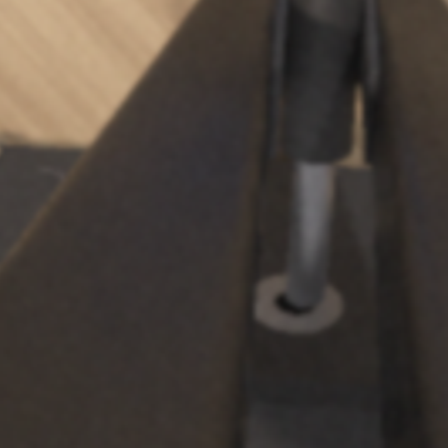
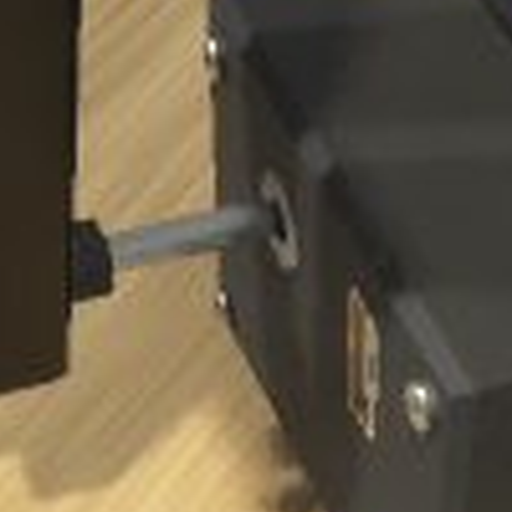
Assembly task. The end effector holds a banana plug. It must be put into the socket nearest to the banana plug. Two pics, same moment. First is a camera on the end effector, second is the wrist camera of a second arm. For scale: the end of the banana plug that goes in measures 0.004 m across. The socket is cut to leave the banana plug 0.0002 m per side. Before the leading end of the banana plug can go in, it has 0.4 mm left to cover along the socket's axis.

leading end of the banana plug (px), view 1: [305, 299]
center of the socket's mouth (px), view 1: [295, 303]
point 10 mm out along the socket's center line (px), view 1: [300, 218]
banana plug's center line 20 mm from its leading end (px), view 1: [317, 127]
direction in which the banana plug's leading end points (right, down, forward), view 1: [-0.05, 0.94, 0.34]
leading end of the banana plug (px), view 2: [271, 216]
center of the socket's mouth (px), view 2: [278, 221]
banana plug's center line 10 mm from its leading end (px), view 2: [178, 238]
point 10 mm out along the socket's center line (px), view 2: [185, 243]
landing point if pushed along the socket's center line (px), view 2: [275, 215]
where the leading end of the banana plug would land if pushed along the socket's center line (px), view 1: [305, 303]
